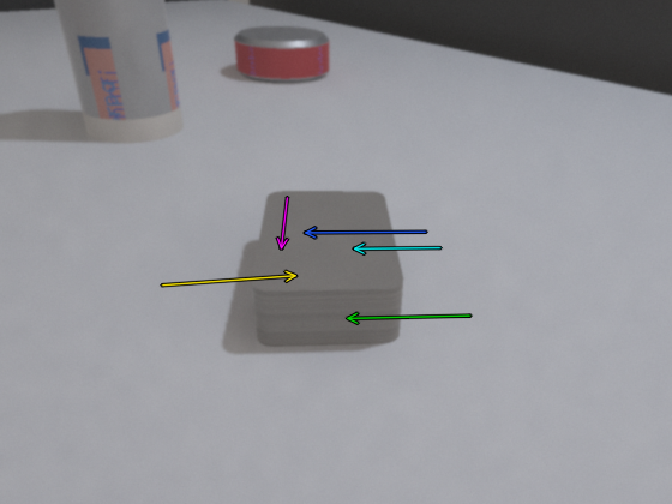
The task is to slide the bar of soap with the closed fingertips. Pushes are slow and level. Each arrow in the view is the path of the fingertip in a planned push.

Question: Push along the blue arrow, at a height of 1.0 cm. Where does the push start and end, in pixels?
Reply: From [425, 231] to [305, 232]

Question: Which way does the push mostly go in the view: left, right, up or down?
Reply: left

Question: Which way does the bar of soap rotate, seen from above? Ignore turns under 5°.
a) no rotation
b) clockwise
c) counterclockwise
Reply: c
